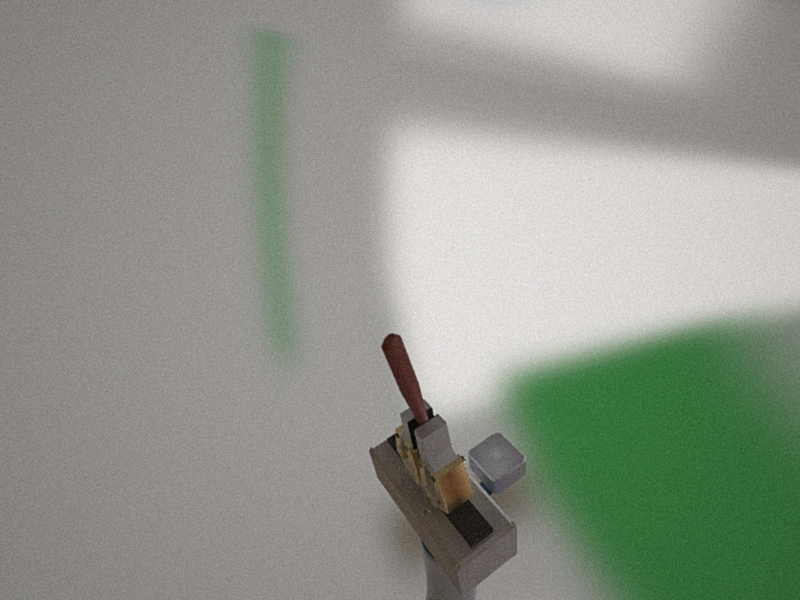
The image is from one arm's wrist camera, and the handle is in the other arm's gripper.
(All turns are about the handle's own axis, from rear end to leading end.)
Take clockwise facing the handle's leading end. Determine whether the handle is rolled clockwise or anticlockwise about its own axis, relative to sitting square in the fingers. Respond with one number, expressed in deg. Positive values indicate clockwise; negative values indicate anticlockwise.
-17
